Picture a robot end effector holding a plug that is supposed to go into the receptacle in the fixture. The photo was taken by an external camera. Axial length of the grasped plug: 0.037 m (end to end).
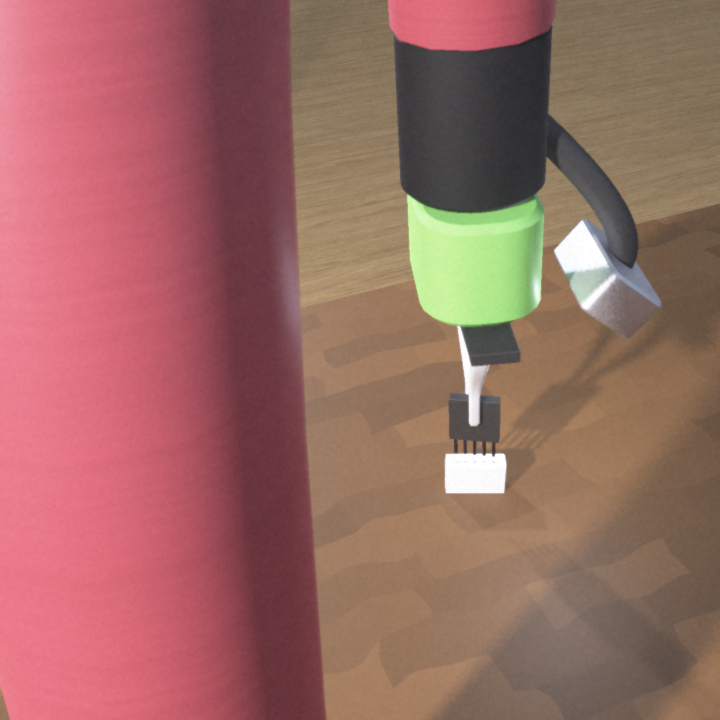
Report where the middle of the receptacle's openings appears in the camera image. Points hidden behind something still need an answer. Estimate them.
(475, 461)

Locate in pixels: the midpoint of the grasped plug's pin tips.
(474, 454)

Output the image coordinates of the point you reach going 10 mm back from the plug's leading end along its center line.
(474, 439)

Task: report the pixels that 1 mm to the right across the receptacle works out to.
1.8

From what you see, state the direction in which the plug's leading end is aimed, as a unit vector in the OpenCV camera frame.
[0.07, 0.84, 0.54]

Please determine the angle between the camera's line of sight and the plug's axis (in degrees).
51°

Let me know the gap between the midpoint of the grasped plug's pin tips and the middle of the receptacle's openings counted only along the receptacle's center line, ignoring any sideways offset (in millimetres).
7.5 mm

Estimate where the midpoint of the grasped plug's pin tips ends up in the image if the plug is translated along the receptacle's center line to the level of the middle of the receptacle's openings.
(474, 464)

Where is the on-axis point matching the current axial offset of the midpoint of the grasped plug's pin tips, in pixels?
(476, 450)

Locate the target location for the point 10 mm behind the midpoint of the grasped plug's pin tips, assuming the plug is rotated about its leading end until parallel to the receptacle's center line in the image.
(475, 439)

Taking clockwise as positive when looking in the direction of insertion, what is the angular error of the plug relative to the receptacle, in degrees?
11°

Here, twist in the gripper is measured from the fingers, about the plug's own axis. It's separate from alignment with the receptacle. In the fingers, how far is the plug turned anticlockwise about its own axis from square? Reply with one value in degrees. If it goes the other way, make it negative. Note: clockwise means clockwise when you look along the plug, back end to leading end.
-17

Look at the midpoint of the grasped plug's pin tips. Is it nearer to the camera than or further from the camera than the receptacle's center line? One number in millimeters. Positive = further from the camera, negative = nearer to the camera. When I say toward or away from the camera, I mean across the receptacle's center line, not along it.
-3.2

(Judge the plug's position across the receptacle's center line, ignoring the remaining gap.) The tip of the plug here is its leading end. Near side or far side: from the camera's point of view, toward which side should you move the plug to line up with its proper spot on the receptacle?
Far side

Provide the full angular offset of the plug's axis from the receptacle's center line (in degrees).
2°
